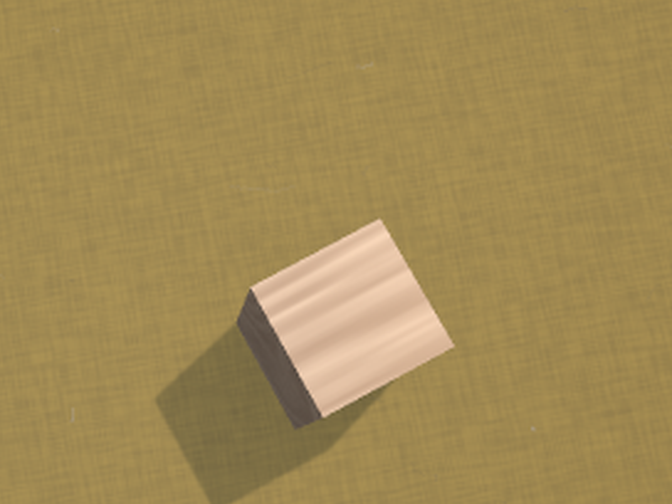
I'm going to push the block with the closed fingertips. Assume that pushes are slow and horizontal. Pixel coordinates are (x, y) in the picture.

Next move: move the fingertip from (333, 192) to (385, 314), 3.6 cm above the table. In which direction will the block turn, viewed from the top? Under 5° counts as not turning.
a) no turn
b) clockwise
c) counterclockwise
b
